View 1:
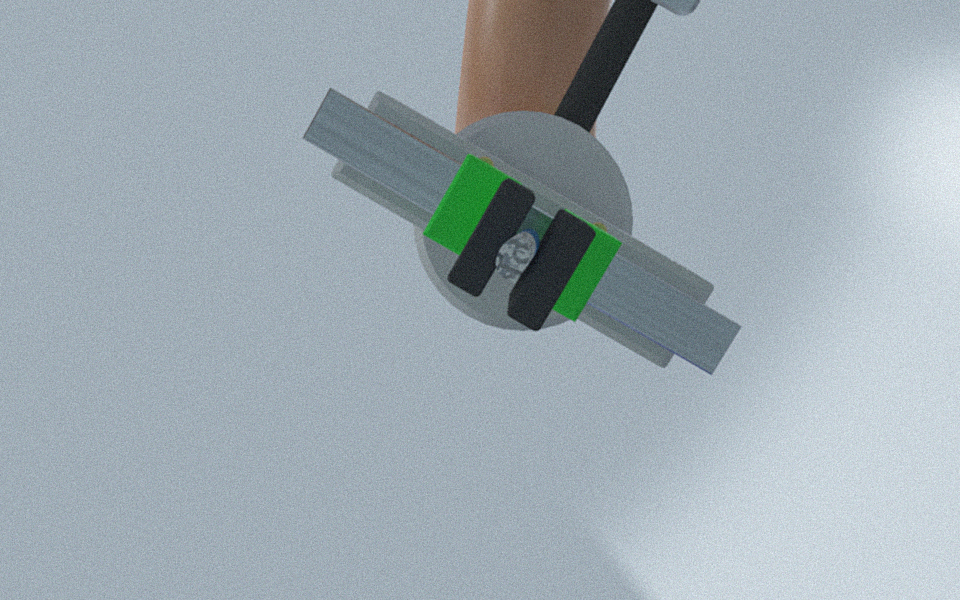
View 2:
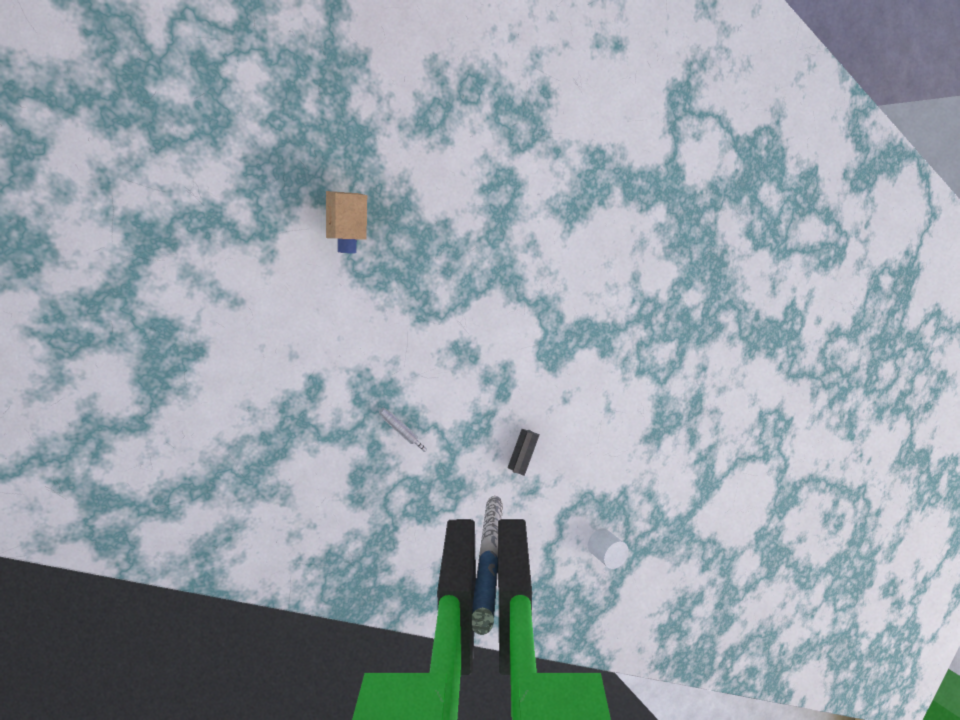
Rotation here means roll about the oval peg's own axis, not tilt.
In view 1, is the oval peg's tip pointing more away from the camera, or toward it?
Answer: Toward

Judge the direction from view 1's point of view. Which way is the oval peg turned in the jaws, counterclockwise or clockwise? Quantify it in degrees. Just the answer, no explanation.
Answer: Counterclockwise, 7.2°
